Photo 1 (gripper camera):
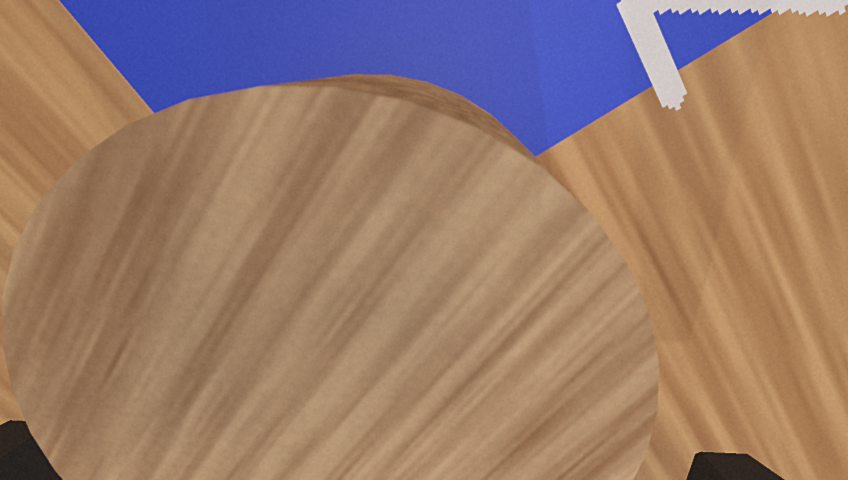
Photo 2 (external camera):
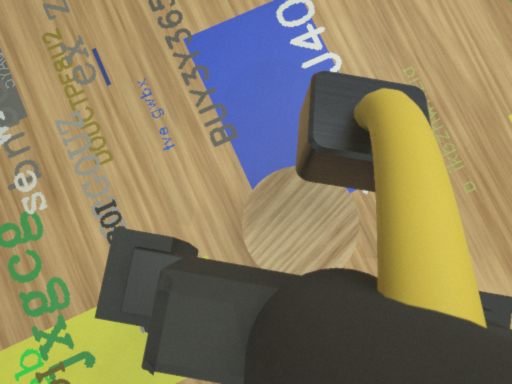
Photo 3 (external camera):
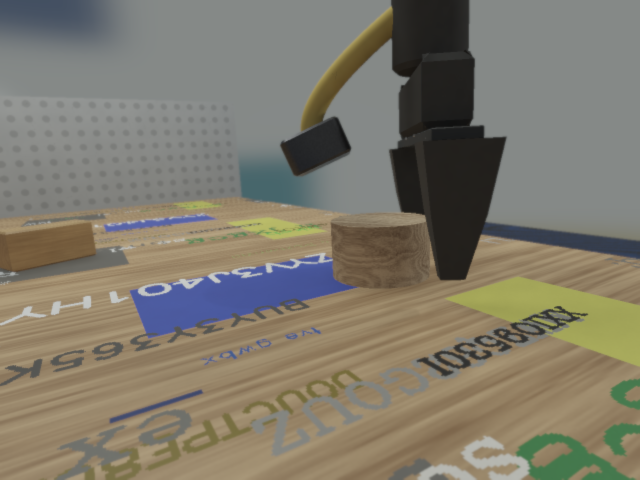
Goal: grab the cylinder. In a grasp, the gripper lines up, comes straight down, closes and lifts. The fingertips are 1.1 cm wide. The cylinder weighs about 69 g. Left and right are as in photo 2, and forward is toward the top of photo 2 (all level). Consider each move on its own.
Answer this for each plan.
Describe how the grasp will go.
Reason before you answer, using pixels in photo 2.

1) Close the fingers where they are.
Open fingertips: [197, 259] and [376, 291]
Their height above the table: 1.3 cm
Way in: clear.
The fingers overlap it by 2.4 cm from their tips.
They meet a corner or a slope.
That's too steep for friction to hold.
Answer: It slips out as the fingers close.

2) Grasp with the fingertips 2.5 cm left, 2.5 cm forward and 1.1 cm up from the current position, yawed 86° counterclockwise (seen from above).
Open fingertips: [220, 330] and [267, 142]
Their height above the table: 2.4 cm
Way in: clear.
The fingers overlap it by 1.2 cm from their tips.
They only catch its edge, so the first finger pushes it aside.
Answer: A finger catches its edge, and pushes it aside.

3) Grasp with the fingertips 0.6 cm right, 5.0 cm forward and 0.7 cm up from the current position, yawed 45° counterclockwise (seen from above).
Open fingertips: [220, 245] and [369, 139]
Their height above the table: 2.0 cm
Way in: clear.
The fingers overlap it by 1.6 cm from their tips.
Width at the pads: 6.0 cm
Once gripped, the pads press on it about 15° from head-on.
Weight: about 69 g
Center of mass: [296, 223], 1.6 cm horizontally from the middle of where it's gripped
The pads can hold that.
Answer: It's held firmly, and lifts cleanly.
